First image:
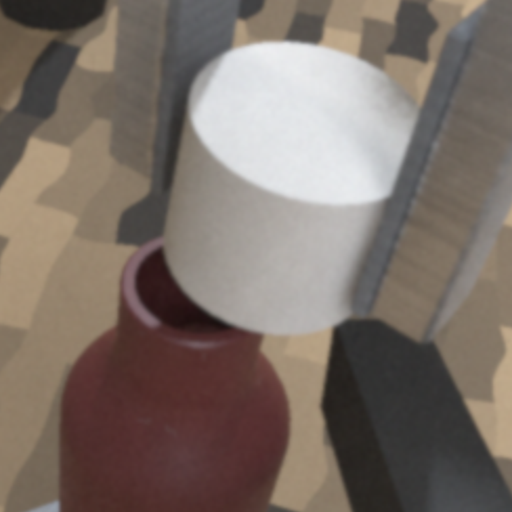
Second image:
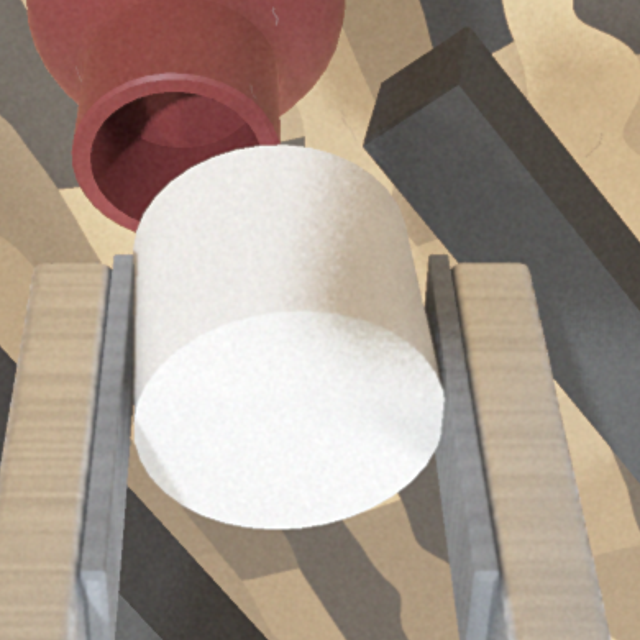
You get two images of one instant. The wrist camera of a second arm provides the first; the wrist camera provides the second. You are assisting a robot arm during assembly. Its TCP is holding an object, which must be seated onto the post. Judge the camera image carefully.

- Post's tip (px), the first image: (196, 284)
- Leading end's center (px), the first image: (267, 251)
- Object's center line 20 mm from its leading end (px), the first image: (304, 135)
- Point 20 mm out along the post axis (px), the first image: (214, 181)
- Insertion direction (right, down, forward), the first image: [-0.06, 0.70, 0.71]
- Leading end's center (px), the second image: (270, 252)
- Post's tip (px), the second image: (176, 162)
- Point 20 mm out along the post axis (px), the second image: (168, 288)
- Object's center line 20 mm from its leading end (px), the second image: (287, 401)
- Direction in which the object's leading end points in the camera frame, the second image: [-0.06, -0.57, 0.82]
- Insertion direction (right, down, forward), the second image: [0.00, -0.56, 0.83]
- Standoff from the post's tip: 14.3 mm
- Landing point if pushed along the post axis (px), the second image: (268, 164)
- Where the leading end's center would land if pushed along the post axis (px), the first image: (250, 322)
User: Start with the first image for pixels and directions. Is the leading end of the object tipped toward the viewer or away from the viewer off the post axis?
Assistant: Away
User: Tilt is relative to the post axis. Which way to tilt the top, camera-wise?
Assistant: Away from the camera.
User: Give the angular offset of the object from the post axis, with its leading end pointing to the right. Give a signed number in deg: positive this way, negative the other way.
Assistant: -3
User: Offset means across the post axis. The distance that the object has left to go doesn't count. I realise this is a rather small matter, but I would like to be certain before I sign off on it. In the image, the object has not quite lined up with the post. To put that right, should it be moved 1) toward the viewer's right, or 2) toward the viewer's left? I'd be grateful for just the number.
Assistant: 2
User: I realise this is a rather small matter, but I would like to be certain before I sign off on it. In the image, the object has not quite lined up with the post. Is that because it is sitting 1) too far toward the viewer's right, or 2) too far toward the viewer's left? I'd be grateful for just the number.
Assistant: 1
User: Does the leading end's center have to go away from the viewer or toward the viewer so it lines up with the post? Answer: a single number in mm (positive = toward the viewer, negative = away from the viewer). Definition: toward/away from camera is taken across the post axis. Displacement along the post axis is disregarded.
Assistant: -4.9
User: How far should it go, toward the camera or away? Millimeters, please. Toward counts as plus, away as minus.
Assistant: -4.9 mm
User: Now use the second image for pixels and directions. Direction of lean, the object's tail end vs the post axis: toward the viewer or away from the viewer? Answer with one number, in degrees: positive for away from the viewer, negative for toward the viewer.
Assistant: 1
